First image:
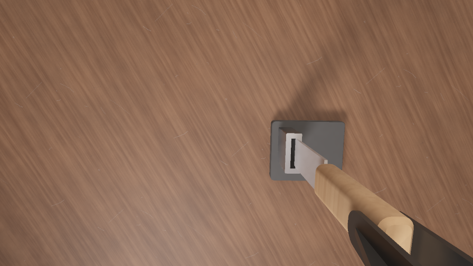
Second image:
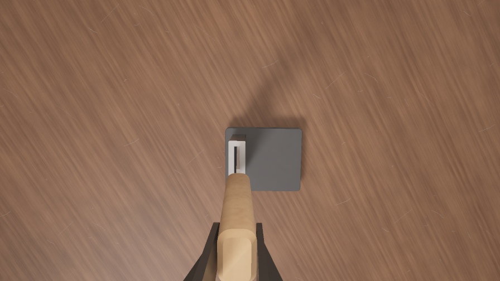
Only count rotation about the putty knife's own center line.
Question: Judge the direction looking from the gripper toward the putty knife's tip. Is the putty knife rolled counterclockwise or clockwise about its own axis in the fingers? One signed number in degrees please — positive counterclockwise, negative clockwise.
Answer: 0
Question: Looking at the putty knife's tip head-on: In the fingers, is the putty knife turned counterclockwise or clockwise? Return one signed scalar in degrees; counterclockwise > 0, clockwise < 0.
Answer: 0
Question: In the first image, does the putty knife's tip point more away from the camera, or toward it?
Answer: Away
